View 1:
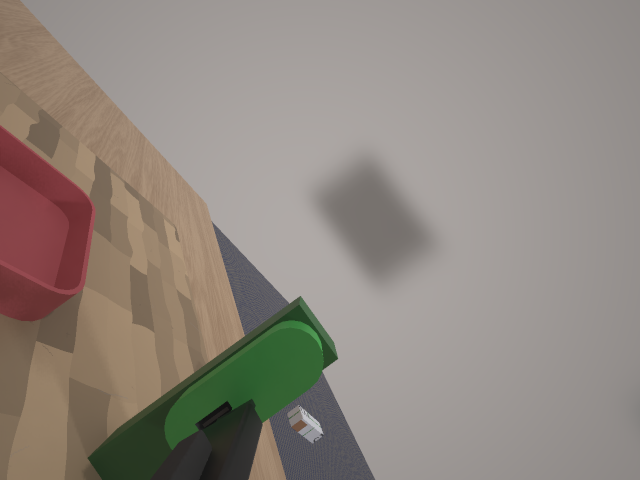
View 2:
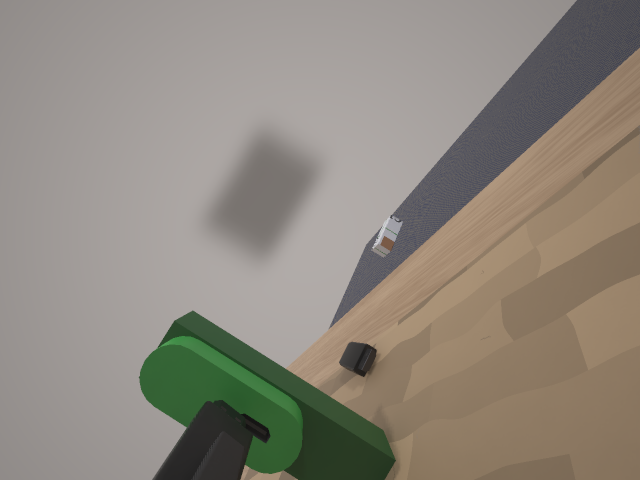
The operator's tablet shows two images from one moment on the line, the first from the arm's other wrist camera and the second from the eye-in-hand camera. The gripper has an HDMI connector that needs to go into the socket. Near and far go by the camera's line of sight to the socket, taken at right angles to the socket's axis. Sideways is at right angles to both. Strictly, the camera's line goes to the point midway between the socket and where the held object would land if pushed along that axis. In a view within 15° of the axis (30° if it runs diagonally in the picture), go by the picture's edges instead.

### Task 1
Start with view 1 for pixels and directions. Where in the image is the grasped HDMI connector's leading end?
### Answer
[238, 413]

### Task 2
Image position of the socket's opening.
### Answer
[215, 418]

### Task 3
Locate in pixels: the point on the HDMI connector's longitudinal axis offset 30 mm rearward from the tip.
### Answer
[213, 472]

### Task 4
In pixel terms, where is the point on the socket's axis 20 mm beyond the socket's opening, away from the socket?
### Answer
[196, 453]

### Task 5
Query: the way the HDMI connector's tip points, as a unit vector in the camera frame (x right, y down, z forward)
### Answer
[0.01, 0.03, 1.00]

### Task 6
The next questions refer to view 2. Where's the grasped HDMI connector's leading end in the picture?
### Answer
[229, 413]

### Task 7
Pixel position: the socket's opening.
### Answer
[252, 426]

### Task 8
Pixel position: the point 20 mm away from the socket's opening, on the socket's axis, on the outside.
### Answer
[241, 462]

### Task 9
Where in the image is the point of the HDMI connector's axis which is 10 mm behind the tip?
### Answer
[222, 429]

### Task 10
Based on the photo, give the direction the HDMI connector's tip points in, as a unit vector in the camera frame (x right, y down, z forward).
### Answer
[0.01, 0.03, 1.00]

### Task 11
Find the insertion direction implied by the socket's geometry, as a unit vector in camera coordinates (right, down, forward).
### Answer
[0.00, 0.04, 1.00]

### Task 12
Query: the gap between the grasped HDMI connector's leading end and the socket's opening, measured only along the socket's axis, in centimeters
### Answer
0.5 cm

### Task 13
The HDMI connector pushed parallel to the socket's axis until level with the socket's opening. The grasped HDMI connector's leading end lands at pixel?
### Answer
[232, 406]

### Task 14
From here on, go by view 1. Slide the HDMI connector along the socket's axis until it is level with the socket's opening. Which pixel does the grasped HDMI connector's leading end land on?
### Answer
[240, 407]

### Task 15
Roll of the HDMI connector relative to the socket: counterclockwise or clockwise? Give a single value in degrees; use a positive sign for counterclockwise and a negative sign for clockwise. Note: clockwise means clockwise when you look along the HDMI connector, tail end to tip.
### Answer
-6

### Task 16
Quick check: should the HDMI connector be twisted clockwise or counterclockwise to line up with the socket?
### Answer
counterclockwise

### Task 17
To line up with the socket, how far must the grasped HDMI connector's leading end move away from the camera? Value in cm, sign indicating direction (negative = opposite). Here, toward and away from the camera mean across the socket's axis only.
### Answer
0.8
